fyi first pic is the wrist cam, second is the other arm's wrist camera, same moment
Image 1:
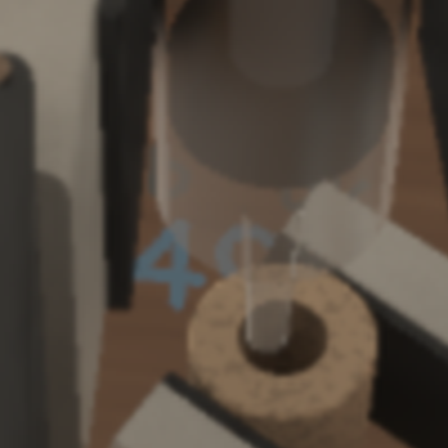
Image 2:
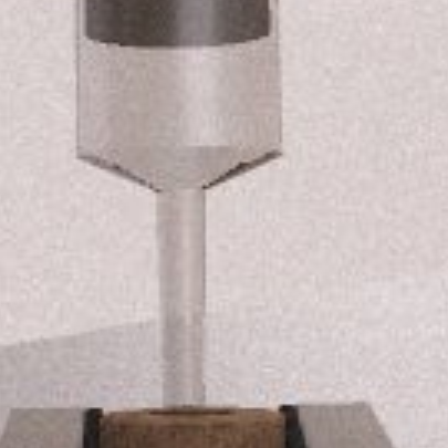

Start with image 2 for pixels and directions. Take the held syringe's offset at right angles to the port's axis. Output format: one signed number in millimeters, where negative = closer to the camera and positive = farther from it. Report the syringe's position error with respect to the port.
1.1
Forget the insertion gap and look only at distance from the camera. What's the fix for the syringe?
Move it toward the camera.
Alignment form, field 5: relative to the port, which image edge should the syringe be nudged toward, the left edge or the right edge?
Right edge
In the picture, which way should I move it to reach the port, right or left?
right
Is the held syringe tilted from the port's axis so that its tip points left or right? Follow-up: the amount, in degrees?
0°
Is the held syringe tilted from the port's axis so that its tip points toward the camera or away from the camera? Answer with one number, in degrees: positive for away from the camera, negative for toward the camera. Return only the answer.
0
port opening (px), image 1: (282, 337)
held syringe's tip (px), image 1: (266, 334)
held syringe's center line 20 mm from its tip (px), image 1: (273, 200)
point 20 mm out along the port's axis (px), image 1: (290, 204)
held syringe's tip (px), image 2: (183, 406)
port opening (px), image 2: (192, 412)
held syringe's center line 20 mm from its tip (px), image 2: (180, 178)
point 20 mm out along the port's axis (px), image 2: (188, 182)
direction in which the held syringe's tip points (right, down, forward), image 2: [0.01, 1.00, -0.05]
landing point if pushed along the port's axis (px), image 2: (183, 412)
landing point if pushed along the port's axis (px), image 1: (266, 337)
